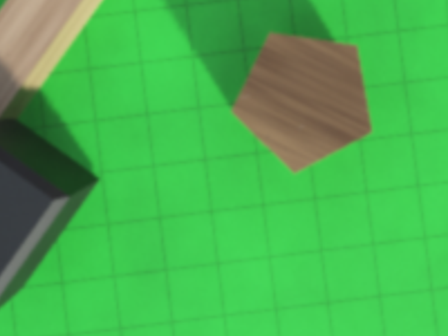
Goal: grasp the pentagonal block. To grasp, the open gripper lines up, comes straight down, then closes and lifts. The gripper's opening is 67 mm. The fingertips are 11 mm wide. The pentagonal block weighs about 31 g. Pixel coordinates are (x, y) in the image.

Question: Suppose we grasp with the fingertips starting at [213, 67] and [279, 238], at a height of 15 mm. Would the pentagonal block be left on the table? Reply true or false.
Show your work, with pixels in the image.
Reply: Way in: clear.
The fingers overlap it by 18 mm from their tips.
They only catch its edge, so the first finger pushes it aside.
Answer: true
